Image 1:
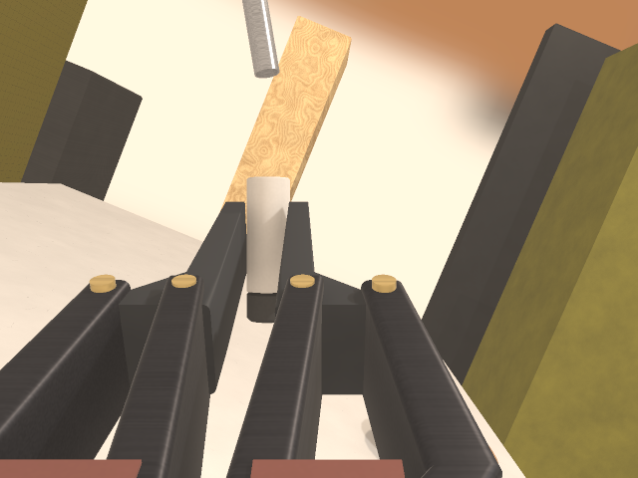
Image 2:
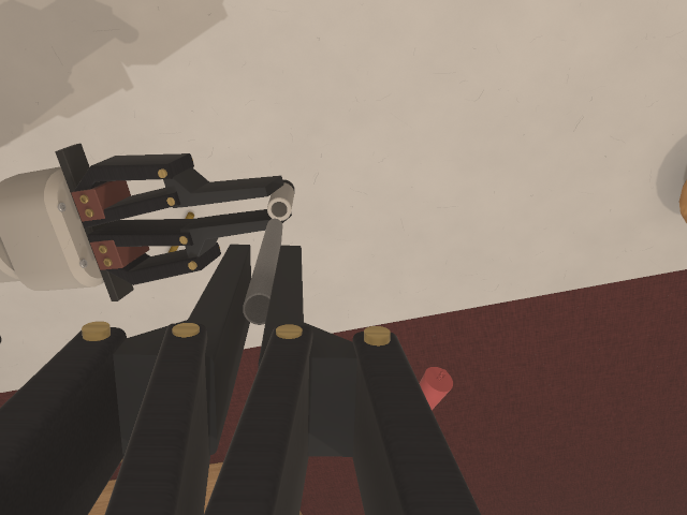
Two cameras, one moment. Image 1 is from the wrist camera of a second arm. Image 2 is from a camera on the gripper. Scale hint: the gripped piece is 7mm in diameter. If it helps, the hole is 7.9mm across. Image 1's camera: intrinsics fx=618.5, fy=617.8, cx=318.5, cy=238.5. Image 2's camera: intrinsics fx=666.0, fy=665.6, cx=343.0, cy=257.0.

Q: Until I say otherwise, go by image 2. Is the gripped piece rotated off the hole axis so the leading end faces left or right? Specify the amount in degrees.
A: 0°
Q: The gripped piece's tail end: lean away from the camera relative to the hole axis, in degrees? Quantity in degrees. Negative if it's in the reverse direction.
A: -11
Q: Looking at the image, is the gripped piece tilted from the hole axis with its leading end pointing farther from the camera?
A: Yes
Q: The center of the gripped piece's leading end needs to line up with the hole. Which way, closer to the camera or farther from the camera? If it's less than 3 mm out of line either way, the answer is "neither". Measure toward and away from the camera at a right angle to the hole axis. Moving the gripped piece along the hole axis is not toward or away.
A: neither
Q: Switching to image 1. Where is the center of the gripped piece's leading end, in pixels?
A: [267, 73]
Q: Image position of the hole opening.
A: [268, 178]
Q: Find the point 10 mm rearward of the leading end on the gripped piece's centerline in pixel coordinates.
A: [261, 38]
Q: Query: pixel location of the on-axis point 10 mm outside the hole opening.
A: [268, 141]
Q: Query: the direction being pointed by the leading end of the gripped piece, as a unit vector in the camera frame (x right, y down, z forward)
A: [0.17, 0.98, -0.08]
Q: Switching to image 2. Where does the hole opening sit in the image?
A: [279, 209]
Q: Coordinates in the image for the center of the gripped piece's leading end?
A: [274, 226]
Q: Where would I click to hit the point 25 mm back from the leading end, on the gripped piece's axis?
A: [273, 233]
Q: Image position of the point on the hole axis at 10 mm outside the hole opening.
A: [277, 215]
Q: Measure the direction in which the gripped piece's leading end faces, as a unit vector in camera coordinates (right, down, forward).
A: [-0.08, -0.16, 0.98]
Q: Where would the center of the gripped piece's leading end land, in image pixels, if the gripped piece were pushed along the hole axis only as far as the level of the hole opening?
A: [279, 208]
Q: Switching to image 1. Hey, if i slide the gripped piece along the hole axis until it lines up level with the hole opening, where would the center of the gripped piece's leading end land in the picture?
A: [267, 178]
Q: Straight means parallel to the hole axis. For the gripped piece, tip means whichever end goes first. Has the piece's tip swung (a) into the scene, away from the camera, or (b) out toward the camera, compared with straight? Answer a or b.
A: b
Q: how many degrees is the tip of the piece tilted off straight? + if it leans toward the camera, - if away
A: +6°
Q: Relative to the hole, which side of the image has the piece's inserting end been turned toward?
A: Right
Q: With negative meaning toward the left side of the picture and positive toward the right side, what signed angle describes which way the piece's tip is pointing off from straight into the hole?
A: +9°
